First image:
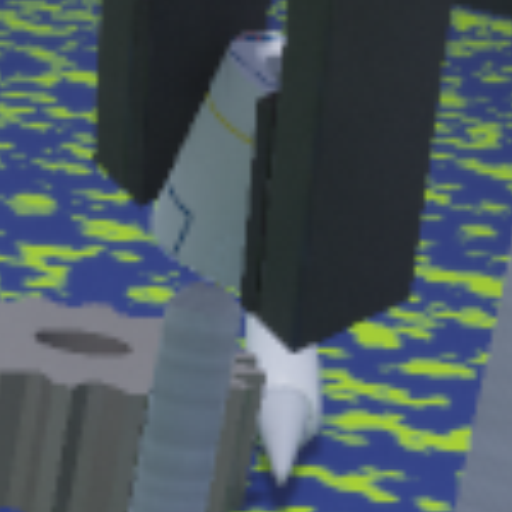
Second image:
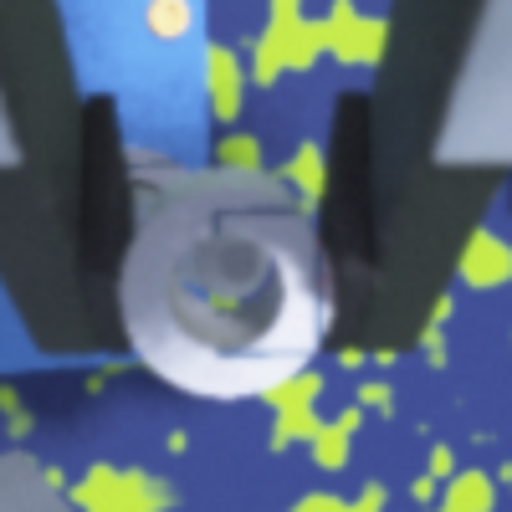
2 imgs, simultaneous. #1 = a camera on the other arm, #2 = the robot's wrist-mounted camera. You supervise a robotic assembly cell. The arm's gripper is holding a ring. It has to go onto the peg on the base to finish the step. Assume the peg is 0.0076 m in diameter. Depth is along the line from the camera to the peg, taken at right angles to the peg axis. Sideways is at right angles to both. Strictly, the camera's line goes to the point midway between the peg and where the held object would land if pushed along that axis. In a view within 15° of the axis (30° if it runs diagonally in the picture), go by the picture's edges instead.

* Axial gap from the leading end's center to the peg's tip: 4.6 mm
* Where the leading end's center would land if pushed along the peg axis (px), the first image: (218, 296)
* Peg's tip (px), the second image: (239, 262)
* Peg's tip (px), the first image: (208, 287)
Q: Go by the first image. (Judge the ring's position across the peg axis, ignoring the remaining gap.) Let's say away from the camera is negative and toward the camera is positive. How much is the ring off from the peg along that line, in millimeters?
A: +3.1 mm
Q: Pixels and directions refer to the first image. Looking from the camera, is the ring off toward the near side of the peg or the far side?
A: Near side
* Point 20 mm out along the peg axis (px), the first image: (244, 88)
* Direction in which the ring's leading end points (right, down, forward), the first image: [-0.29, 0.75, 0.60]
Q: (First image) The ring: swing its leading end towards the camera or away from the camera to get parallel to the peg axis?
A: Towards
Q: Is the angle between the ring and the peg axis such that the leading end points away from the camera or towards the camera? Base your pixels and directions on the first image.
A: Away
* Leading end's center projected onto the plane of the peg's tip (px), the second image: (209, 249)
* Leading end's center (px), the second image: (226, 256)
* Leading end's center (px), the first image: (227, 250)
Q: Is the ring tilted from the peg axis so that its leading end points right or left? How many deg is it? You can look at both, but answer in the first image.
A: Left, 14 degrees
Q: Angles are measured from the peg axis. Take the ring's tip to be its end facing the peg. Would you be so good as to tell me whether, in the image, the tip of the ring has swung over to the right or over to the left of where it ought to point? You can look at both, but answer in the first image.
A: It has swung 14° over to the left.
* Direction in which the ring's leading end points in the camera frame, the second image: [0.03, -0.15, 0.99]
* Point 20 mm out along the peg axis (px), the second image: (325, 298)
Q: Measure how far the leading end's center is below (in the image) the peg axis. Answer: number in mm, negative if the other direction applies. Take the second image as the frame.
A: -0.1
